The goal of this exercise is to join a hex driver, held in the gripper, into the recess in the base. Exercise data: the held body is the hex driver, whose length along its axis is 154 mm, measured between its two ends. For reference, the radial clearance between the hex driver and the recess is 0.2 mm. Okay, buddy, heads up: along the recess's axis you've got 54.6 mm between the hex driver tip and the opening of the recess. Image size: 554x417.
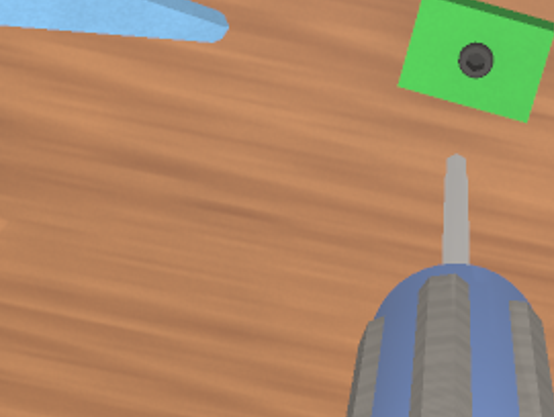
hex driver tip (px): (456, 163)
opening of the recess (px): (475, 62)
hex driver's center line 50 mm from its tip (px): (455, 253)
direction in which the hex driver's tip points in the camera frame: [0.00, -0.21, 0.98]
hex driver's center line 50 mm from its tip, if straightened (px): (433, 293)
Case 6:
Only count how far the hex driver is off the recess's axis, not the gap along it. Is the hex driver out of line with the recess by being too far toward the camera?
No
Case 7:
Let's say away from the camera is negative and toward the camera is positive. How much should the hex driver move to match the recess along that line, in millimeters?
+0.9 mm
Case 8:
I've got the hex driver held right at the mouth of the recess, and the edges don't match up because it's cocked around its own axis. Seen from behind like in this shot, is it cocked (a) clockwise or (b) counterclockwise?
b
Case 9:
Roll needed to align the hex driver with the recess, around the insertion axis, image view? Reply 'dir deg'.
cw 15.7
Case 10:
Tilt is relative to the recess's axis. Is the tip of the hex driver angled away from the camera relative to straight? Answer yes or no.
yes
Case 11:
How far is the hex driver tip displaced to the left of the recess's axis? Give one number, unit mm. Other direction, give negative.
0.2
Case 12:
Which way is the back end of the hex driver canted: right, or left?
It's canted right.
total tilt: 6.9°
